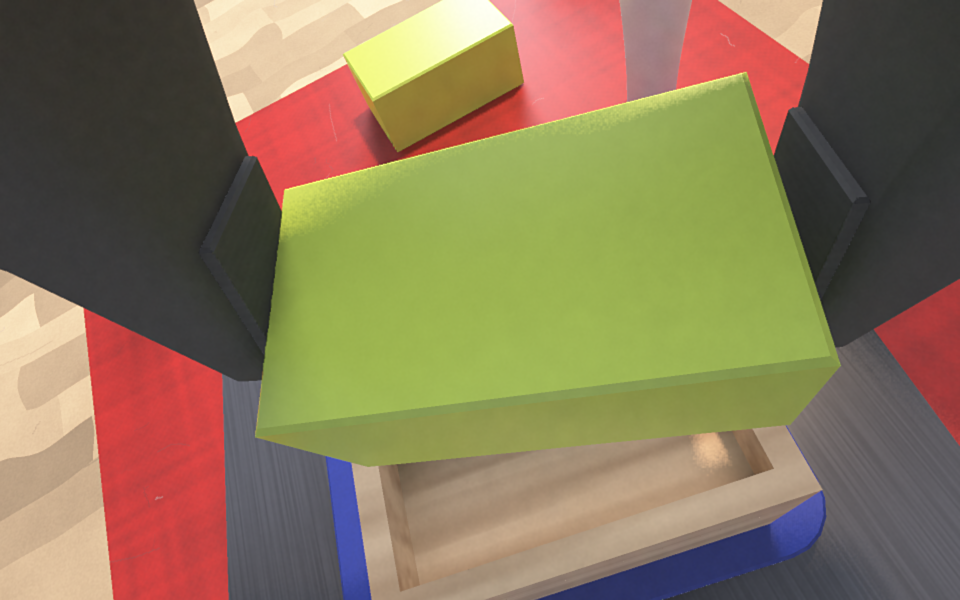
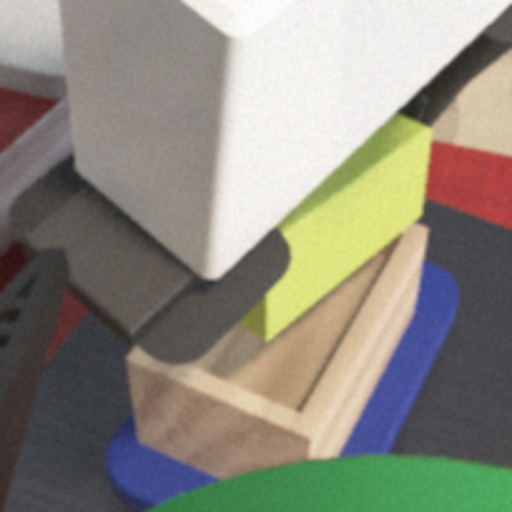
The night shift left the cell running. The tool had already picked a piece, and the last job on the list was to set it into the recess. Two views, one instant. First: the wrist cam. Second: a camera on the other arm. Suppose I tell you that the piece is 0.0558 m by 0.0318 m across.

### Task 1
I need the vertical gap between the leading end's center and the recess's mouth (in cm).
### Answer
2.32 cm

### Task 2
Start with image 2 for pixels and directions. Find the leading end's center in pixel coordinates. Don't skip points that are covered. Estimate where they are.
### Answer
(295, 245)

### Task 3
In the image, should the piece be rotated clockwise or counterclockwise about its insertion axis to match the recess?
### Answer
counterclockwise

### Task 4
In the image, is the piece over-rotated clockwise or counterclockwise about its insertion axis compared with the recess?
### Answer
clockwise

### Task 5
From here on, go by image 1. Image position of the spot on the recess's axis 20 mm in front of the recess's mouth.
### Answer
(528, 379)

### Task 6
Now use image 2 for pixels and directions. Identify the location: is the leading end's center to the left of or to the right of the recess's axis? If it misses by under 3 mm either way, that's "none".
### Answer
none

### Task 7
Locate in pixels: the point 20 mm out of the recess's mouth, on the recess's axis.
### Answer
(289, 235)

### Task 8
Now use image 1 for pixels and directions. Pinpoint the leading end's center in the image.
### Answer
(547, 336)

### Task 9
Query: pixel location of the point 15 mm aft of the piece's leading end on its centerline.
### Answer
(522, 296)

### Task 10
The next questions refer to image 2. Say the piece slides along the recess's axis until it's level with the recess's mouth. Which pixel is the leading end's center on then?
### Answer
(292, 307)

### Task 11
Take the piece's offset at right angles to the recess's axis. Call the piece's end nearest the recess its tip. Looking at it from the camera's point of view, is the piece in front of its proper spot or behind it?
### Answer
front

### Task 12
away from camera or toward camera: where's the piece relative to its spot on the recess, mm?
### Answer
toward camera, 5.9 mm

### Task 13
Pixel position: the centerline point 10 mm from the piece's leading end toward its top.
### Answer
(296, 211)

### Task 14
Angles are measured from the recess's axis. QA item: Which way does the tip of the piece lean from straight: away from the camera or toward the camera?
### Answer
The tip leans 7.6° toward the camera.

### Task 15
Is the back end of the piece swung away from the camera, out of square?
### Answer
Yes

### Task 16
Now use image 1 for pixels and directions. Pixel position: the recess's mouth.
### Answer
(545, 419)

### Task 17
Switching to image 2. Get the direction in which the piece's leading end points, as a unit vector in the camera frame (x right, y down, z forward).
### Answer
[-0.06, 0.79, 0.61]

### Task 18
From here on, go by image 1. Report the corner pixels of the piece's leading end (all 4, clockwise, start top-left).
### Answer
(380, 276), (725, 208), (781, 420), (374, 462)

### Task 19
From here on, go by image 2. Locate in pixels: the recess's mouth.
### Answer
(287, 289)

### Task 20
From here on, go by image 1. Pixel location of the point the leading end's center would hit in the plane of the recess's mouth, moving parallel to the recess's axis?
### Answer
(562, 391)

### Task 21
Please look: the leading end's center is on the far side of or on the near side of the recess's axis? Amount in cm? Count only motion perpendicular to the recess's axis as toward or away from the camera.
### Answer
Far side, 0.40 cm
